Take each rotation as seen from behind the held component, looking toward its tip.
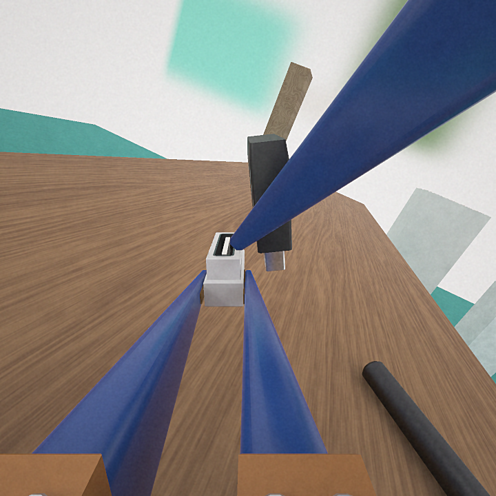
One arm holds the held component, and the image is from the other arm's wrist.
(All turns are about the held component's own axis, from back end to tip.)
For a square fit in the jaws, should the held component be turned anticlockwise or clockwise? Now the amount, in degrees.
Clockwise, 22°
